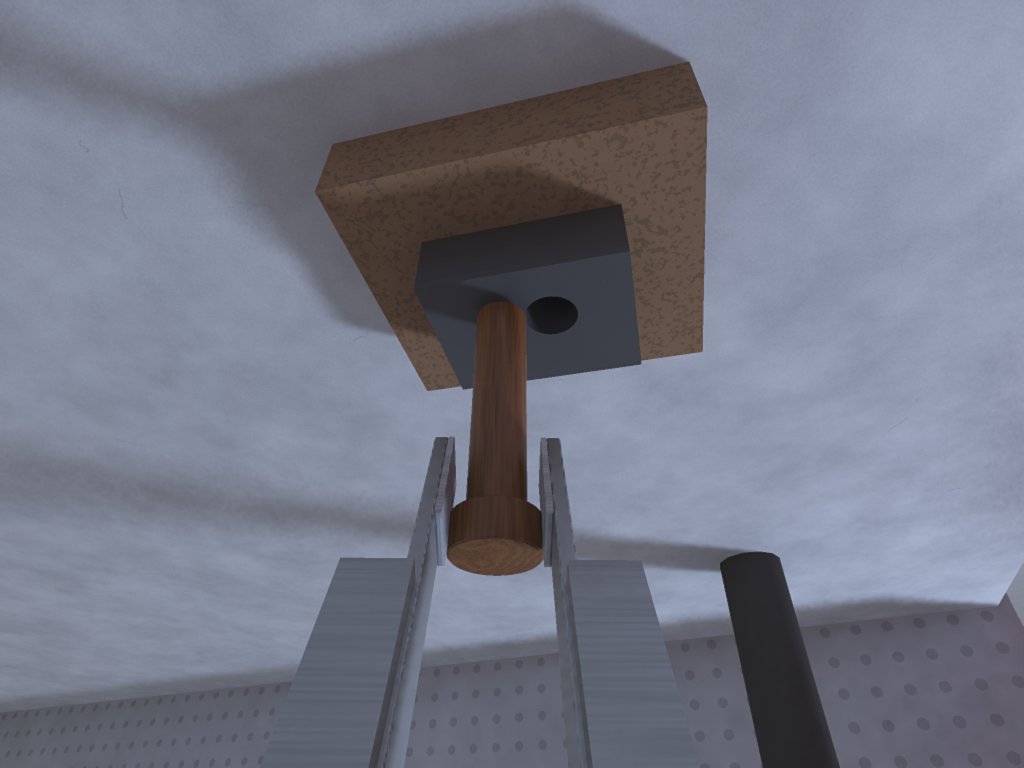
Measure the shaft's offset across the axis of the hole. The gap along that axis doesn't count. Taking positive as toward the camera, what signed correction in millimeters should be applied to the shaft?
-1 mm

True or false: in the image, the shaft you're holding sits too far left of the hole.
True
